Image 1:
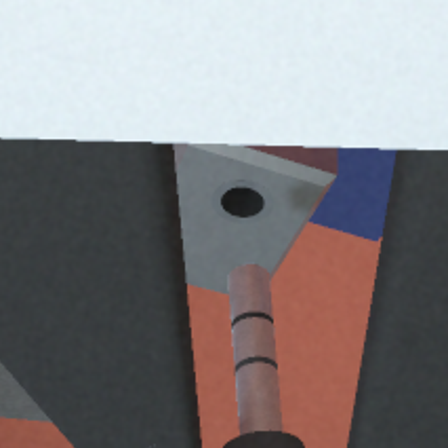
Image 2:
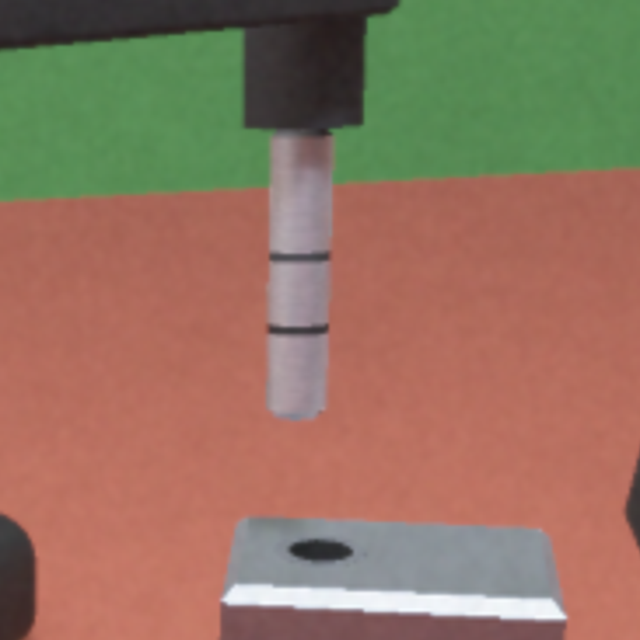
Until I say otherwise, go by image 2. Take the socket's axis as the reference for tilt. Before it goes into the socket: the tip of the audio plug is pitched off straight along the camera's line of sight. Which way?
Toward the lens
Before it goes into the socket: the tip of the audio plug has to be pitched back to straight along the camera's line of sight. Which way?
Away from the lens
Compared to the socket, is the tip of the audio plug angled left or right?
Right.
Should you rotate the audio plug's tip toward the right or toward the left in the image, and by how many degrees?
Toward the left, 1.6°
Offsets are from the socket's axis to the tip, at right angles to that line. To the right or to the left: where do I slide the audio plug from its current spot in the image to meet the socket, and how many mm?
To the right, 3.3 mm
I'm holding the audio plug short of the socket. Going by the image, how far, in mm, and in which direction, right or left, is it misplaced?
3.3 mm, left
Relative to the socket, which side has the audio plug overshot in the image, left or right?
Left
